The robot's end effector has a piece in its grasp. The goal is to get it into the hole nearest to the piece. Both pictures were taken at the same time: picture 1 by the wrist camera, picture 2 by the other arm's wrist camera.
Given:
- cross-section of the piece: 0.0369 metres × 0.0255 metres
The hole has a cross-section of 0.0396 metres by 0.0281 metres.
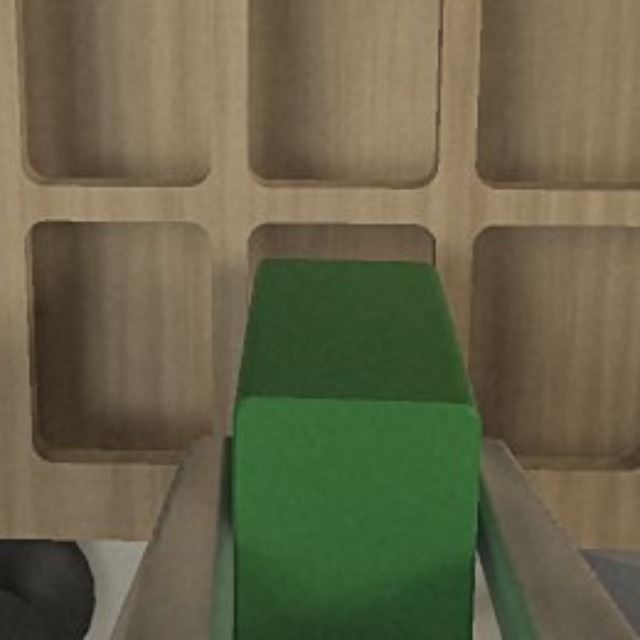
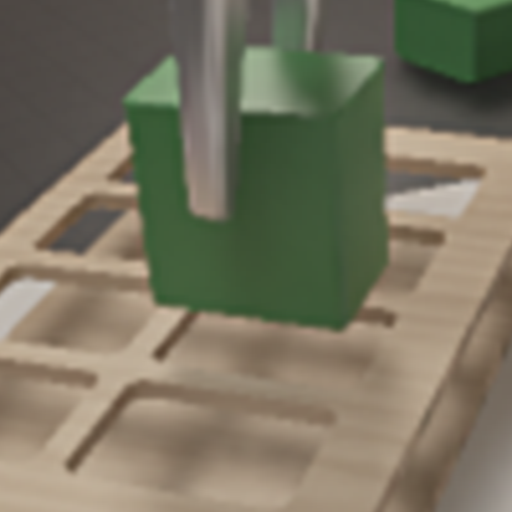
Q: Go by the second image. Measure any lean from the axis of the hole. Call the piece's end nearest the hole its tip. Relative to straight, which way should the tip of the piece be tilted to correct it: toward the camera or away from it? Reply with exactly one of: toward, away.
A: toward
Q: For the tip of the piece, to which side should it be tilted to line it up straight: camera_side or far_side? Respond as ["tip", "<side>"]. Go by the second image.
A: ["tip", "camera_side"]
